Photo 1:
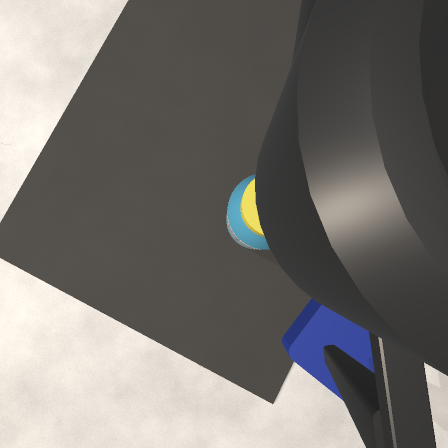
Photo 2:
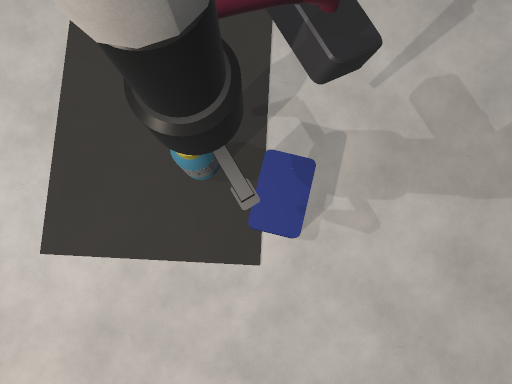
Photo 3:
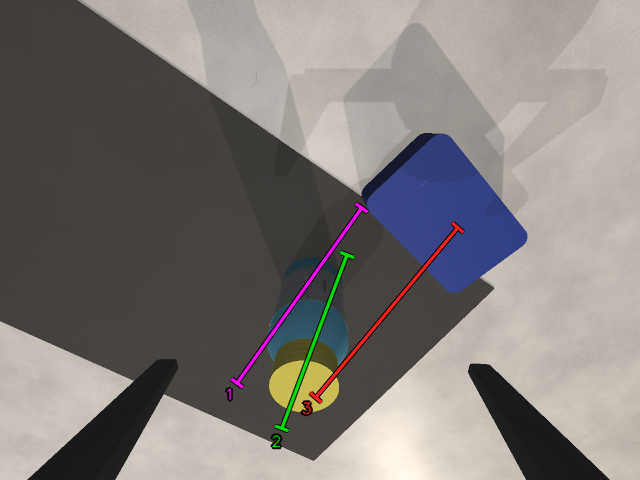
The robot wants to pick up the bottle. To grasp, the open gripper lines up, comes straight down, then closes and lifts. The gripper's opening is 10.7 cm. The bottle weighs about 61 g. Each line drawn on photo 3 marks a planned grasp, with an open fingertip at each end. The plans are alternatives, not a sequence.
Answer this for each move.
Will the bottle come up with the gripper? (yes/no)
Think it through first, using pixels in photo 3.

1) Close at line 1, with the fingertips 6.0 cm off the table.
Open fingertips: [237, 383] and [361, 207]
Way in: clear.
The fingers overlap it by 0.5 cm from their tips.
They only catch its edge, so the first finger pushes it aside.
Answer: no

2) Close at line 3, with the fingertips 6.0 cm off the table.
Open fingertips: [315, 397] and [457, 227]
Way in: clear.
The fingers overlap it by 0.2 cm from their tips.
They only catch its edge, so the first finger pushes it aside.
Answer: no
